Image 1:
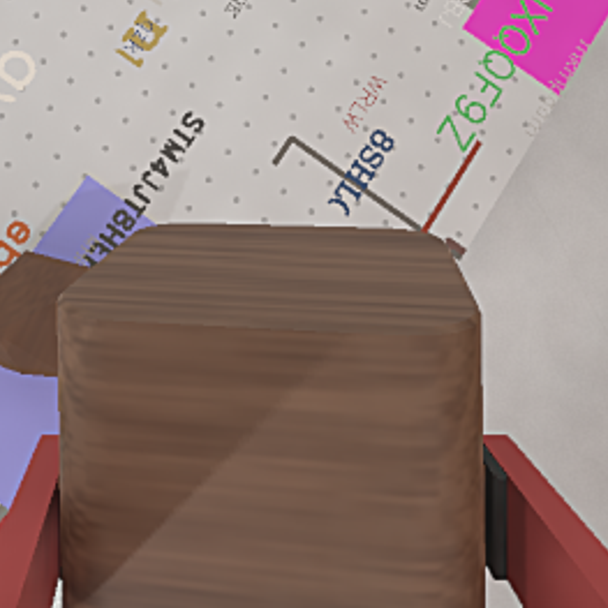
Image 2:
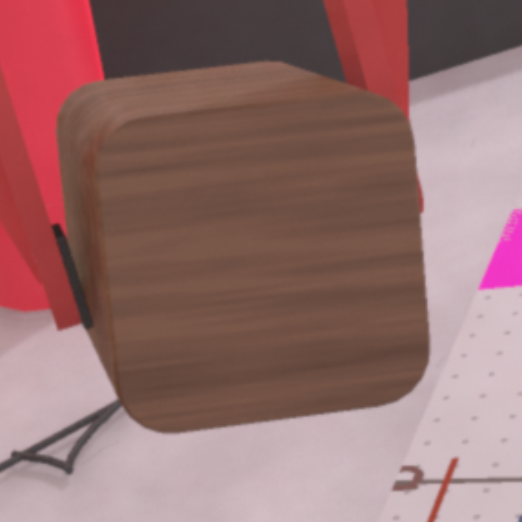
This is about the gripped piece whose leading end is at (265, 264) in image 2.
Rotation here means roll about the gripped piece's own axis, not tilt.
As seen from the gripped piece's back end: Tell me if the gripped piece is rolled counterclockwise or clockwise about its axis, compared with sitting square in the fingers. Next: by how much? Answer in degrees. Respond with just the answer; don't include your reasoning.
11° counterclockwise
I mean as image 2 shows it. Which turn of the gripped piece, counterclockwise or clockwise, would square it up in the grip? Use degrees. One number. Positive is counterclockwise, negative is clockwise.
11
